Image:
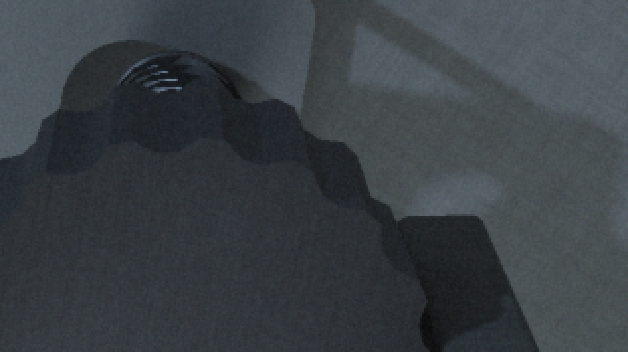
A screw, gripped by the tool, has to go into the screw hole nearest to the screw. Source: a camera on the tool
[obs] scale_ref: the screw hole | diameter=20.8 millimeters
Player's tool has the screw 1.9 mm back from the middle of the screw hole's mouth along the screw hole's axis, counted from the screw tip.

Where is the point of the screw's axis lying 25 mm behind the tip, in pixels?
[176, 193]
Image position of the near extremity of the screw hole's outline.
[133, 39]
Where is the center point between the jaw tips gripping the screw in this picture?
[178, 266]
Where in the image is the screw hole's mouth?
[132, 108]
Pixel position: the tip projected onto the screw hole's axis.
[131, 114]
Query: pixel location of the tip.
[174, 113]
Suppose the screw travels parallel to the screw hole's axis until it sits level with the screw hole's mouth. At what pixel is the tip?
[174, 108]
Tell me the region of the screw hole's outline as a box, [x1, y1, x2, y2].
[60, 39, 203, 176]
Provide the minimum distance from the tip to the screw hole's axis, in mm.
6.2 mm
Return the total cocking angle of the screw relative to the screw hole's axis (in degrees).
0.0°
